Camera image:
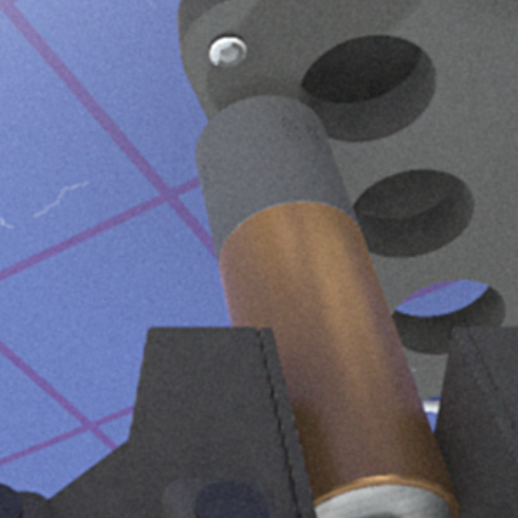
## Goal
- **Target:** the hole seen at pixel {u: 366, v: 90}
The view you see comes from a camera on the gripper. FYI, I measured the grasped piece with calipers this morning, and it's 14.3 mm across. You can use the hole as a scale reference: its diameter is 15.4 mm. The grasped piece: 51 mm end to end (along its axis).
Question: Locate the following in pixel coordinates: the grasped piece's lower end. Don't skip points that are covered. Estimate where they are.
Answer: (259, 147)

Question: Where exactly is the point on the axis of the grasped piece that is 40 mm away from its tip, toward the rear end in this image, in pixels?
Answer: (342, 435)

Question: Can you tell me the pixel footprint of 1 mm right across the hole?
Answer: 9.2

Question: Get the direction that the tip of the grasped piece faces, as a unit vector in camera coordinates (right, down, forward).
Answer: [-0.07, -0.66, 0.75]

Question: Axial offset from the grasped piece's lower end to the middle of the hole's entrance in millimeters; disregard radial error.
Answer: 7.6 mm

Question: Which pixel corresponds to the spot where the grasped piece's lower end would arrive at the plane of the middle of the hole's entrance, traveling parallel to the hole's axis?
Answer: (252, 102)

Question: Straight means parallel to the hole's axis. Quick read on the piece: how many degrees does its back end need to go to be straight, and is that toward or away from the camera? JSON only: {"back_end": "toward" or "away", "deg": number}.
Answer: {"back_end": "away", "deg": 2.4}

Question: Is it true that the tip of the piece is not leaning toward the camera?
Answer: Yes

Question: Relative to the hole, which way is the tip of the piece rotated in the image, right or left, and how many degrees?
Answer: Left, 4.2 degrees

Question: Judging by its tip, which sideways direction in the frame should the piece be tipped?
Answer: Right

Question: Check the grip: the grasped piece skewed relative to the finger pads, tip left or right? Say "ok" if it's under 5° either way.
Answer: ok
